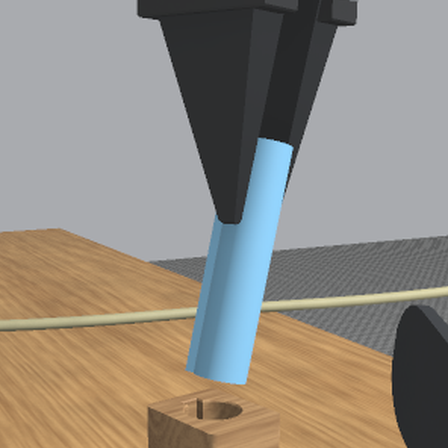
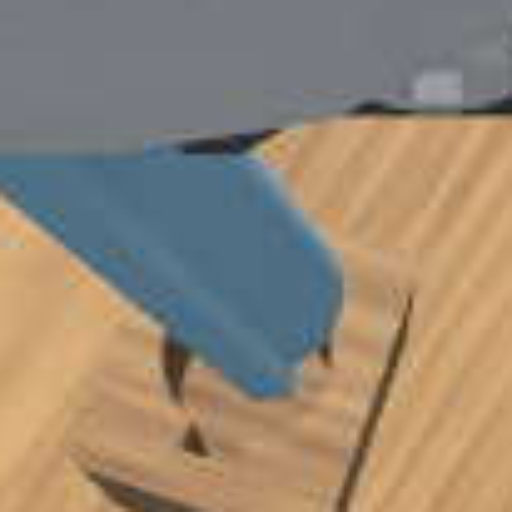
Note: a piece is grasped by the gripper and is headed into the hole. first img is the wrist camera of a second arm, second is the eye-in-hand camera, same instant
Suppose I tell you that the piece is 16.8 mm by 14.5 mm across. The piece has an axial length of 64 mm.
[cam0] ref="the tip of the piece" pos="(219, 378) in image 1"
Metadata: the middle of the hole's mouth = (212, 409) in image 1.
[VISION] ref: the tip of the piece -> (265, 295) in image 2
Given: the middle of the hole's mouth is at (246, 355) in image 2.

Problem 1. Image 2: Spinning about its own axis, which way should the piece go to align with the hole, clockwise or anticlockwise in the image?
It should go clockwise.
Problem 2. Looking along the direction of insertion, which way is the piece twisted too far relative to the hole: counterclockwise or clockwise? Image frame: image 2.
counterclockwise
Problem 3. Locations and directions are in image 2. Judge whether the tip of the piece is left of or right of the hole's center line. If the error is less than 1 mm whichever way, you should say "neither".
right
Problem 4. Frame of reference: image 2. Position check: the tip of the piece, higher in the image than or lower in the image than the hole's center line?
higher
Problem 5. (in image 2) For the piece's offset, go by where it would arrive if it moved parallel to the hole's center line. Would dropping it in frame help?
Yes
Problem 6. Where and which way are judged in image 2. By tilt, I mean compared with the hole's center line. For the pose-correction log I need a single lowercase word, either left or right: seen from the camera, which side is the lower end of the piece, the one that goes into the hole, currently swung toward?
right
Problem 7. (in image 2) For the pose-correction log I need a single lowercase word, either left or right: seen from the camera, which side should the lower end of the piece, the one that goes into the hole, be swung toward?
left
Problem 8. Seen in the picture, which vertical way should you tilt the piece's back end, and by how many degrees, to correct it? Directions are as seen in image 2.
Down, 4°
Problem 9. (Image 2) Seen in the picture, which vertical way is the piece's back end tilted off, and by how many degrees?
Up, 4°
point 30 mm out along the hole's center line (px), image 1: (213, 304)
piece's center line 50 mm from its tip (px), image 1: (255, 194)
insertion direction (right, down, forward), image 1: [0.01, 0.96, 0.26]
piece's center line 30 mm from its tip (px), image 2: (149, 177)
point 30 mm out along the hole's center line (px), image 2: (228, 279)
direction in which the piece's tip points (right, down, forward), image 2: [0.25, 0.36, 0.90]
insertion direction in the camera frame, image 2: [0.00, 0.30, 0.95]
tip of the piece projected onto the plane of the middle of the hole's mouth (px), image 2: (269, 321)
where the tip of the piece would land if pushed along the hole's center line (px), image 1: (219, 414)
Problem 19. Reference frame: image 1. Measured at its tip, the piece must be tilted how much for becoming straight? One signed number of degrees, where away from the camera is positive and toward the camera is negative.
+11°
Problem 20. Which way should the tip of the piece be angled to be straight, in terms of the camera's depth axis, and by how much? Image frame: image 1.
Away from the camera, 11°
